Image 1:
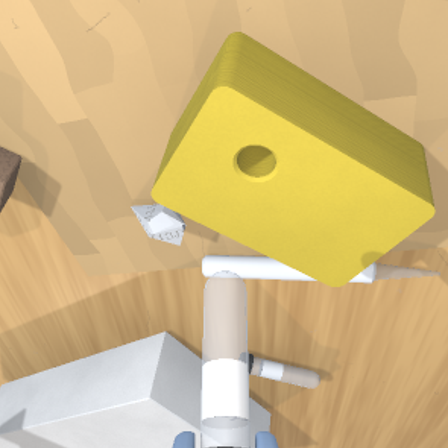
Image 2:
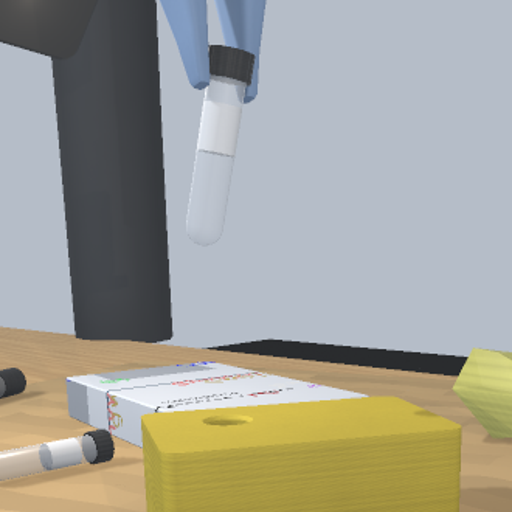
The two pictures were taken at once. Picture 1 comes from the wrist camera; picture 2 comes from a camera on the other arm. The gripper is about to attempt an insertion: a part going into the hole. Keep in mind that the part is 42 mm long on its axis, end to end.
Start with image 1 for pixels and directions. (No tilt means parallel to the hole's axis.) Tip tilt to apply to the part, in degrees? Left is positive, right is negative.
-8°

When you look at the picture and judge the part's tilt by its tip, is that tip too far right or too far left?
The tip is too far left.

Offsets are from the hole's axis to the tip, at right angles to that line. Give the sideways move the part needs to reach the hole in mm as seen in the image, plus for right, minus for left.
+3 mm

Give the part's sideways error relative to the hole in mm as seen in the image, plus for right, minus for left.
-3 mm

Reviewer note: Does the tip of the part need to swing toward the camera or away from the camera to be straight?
The tip needs to swing 8° away from the camera.

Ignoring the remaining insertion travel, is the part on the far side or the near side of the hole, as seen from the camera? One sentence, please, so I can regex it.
It is on the near side.
